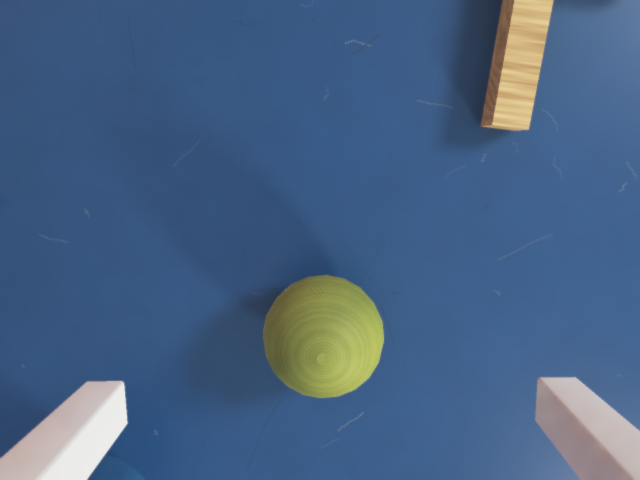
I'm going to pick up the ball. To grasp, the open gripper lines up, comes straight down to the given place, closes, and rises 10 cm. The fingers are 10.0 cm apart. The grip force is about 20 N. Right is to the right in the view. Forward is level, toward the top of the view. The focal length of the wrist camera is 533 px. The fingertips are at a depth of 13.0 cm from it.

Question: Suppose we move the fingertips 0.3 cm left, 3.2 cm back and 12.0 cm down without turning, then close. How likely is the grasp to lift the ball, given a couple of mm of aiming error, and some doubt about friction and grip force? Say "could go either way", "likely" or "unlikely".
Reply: could go either way

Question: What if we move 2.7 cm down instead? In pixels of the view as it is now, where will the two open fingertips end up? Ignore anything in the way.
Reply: (160, 359) and (500, 356)

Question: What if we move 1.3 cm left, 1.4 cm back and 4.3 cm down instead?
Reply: (136, 381) and (441, 379)

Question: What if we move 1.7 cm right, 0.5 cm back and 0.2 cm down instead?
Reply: (196, 417) and (598, 414)
